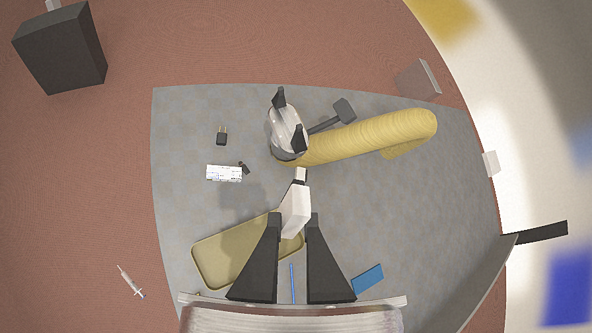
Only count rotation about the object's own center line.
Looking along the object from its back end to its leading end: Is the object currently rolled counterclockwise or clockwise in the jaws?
clockwise

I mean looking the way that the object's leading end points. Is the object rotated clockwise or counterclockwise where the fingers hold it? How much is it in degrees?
clockwise, 20°

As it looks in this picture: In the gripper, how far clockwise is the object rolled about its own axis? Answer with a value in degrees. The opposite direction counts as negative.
20

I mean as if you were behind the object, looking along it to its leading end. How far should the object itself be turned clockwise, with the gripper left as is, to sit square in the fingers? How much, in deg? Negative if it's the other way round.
-20
